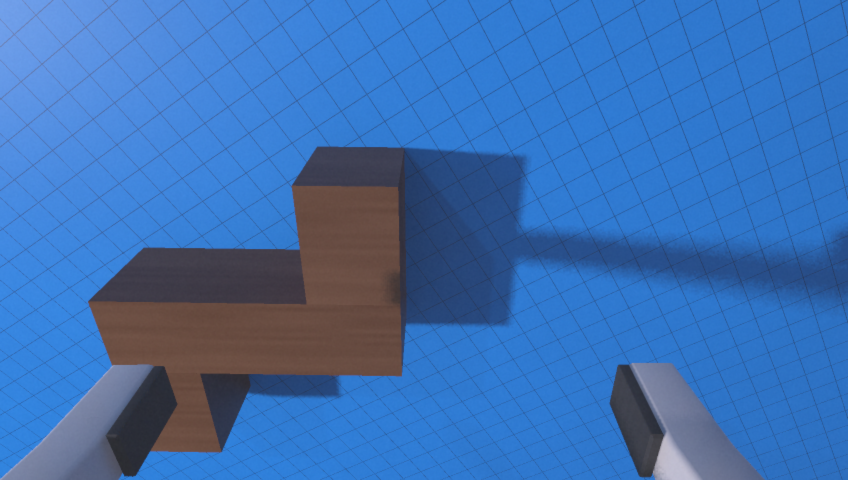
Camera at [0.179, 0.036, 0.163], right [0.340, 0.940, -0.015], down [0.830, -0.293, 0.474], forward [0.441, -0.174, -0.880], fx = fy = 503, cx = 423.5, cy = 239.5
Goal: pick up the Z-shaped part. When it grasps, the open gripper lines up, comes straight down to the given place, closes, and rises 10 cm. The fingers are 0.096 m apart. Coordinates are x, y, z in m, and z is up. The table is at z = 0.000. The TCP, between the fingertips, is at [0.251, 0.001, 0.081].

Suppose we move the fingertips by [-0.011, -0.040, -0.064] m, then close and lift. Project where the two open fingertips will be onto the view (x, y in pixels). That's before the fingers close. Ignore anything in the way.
[139, 250] and [425, 248]

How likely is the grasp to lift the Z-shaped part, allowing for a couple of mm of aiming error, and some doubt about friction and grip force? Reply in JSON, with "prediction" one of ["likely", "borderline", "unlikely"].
{"prediction": "likely"}
